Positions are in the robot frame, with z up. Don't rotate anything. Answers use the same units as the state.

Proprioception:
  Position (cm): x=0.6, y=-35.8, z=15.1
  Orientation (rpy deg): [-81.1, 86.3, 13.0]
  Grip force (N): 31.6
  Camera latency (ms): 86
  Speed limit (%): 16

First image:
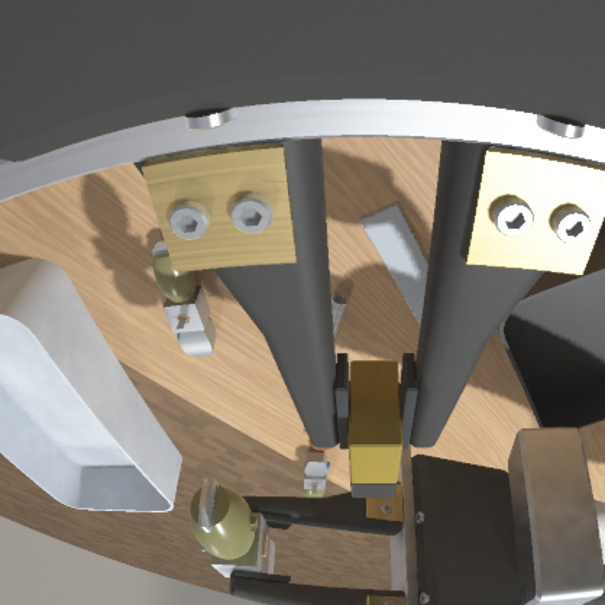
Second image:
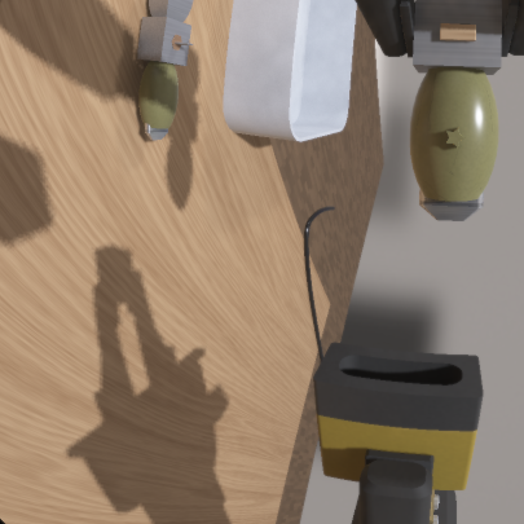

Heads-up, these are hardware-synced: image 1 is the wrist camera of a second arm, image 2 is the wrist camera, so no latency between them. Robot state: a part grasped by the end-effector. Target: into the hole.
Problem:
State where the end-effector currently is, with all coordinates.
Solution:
x=0.6, y=-35.8, z=15.1
